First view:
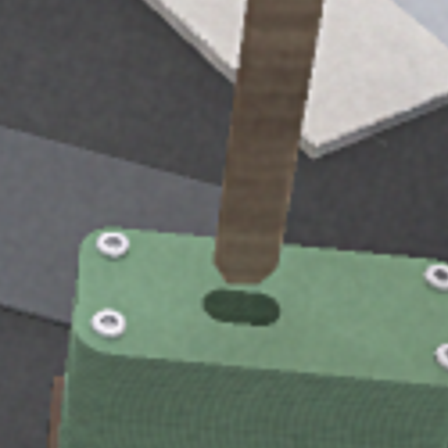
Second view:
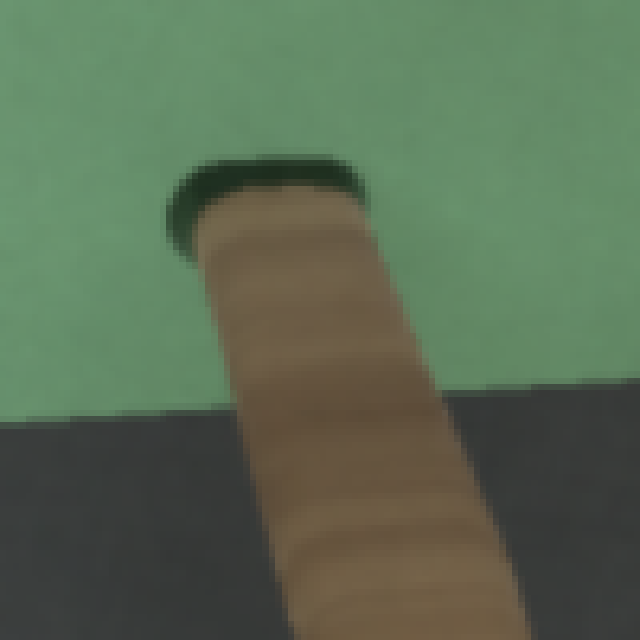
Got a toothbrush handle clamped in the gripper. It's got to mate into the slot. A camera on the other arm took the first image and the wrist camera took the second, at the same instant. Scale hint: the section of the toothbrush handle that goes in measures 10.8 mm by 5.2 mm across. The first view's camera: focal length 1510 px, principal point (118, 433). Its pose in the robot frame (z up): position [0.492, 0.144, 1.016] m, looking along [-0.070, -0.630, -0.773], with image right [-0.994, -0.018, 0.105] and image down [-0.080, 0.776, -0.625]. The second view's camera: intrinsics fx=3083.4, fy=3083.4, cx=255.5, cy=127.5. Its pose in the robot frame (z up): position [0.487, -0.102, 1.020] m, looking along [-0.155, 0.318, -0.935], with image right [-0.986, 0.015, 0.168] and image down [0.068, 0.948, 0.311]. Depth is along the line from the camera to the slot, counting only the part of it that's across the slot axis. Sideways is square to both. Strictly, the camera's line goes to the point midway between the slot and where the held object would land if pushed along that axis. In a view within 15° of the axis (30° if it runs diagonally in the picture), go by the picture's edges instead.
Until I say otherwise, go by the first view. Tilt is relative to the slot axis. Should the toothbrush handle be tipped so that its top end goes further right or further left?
right
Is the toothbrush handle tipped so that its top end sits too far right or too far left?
left
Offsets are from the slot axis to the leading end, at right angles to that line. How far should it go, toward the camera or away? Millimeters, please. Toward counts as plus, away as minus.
+2 mm
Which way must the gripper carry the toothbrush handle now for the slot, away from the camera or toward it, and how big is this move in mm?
Toward the camera, 2 mm.
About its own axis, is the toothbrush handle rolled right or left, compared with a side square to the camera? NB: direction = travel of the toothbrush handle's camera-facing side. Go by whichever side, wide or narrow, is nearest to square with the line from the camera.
Right
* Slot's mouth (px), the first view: (241, 307)
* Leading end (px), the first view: (243, 278)
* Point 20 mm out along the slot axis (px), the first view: (263, 219)
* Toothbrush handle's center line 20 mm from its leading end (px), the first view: (256, 187)
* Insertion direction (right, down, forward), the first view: [-0.10, 0.63, 0.77]
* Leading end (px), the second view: (273, 211)
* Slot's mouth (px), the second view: (268, 214)
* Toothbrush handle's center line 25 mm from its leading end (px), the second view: (323, 363)
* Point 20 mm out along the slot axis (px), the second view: (327, 329)
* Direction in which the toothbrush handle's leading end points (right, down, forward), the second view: [-0.11, -0.31, 0.94]
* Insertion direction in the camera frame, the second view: [-0.17, -0.31, 0.94]
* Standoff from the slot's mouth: 5 mm
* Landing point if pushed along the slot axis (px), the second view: (260, 186)
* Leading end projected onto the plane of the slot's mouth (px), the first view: (238, 298)
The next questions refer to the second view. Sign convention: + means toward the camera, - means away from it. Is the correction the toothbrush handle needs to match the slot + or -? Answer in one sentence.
The correction is -.
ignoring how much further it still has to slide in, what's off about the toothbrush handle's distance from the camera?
it's too close
